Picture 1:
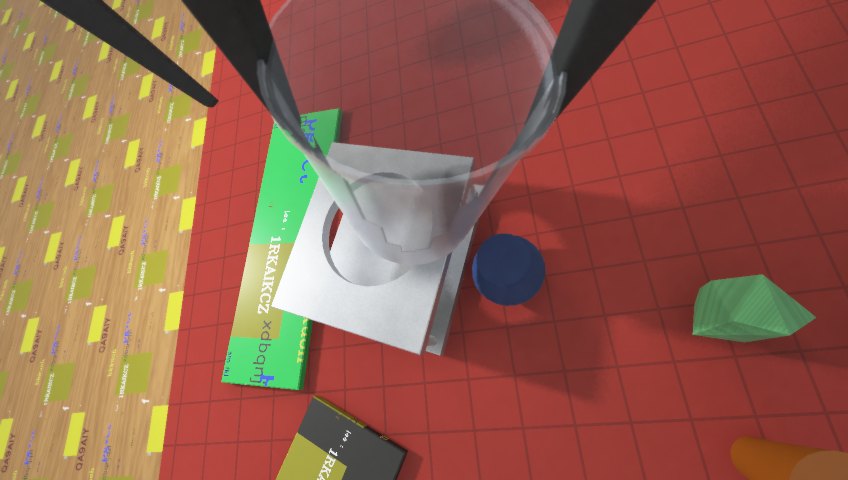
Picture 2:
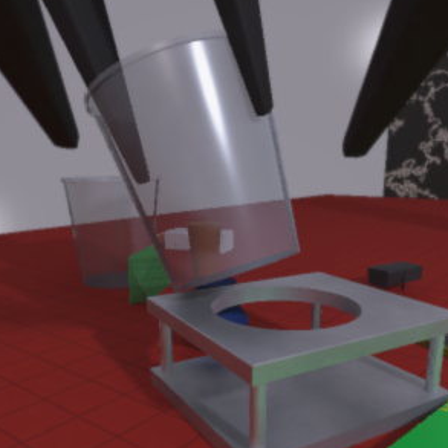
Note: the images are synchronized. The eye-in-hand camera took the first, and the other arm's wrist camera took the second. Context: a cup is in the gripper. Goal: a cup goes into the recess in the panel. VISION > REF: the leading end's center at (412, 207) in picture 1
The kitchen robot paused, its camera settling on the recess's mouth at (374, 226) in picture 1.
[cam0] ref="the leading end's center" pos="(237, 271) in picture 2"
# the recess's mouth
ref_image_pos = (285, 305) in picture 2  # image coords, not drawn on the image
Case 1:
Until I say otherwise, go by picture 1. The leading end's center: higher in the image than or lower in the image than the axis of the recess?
higher
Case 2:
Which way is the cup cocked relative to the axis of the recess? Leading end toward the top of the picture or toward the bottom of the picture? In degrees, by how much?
down, 5°
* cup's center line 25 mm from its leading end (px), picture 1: (412, 175)
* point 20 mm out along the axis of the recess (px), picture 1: (354, 211)
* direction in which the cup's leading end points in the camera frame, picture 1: [-0.05, 0.39, 0.92]
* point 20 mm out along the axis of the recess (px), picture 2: (286, 254)
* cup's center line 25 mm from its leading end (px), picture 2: (217, 211)
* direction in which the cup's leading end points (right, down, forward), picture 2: [0.31, 0.95, 0.08]
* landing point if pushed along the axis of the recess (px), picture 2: (236, 296)
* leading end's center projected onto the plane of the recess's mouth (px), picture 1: (419, 215)
